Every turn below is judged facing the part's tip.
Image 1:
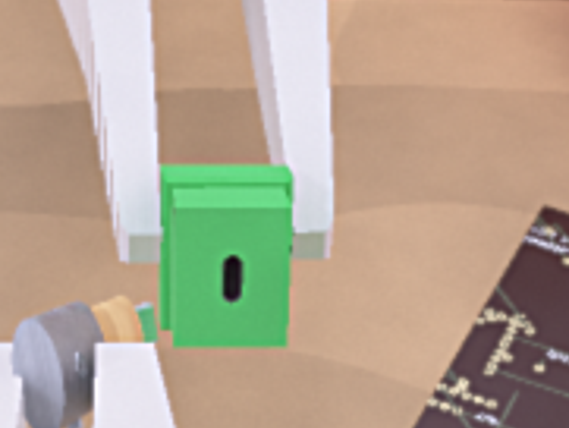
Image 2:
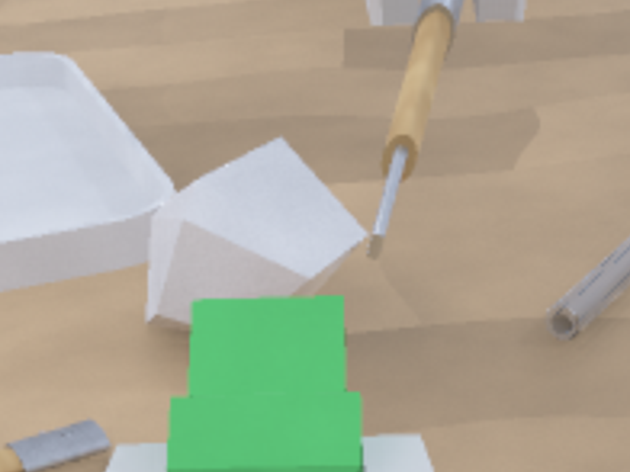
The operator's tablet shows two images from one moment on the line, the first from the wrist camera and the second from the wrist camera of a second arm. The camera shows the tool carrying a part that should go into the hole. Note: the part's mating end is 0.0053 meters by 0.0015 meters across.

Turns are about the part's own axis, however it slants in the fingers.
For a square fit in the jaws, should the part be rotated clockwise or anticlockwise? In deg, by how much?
anticlockwise, 10 degrees
